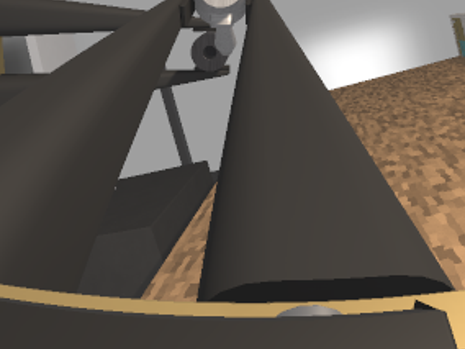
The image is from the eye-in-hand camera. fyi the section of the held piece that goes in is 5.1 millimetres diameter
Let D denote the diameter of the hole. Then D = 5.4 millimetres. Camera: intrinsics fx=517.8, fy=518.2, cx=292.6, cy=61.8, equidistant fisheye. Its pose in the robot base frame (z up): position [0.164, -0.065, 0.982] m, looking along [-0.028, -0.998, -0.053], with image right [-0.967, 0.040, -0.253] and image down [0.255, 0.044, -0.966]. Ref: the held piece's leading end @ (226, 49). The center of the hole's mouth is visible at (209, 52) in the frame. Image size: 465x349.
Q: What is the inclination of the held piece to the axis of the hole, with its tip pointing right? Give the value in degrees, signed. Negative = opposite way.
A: -3

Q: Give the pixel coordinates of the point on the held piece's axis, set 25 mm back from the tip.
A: (224, 31)

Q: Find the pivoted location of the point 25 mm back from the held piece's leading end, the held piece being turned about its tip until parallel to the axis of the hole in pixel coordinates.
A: (221, 57)

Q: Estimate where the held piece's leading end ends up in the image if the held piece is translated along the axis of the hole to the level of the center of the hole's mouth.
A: (228, 46)

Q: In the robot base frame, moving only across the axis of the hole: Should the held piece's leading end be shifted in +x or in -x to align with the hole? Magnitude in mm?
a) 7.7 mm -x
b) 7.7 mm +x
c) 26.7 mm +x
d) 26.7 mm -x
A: b

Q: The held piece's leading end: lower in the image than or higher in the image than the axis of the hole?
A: higher

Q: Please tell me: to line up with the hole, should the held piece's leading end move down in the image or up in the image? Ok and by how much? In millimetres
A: 2.4 mm down

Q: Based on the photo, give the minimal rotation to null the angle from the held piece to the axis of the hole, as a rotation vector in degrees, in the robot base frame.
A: [-19, -1, -7]

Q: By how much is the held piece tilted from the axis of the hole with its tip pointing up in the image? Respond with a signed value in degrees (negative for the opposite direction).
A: -20

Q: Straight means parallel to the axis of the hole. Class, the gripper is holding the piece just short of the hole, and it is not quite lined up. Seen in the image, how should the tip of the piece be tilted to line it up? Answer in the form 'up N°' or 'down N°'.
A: up 20°

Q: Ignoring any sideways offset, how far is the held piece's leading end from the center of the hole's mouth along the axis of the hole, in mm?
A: Hard to tell from nearly end-on: probably 0 to 20 mm. A look from the side would settle it.

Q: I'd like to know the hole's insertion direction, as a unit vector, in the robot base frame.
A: [0.00, -1.00, 0.09]

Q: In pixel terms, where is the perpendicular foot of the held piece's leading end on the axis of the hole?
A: (206, 56)

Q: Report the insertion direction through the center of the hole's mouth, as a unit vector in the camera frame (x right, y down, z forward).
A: [-0.06, -0.13, 0.99]

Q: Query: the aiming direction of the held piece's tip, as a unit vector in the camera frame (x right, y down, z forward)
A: [-0.10, 0.22, 0.97]
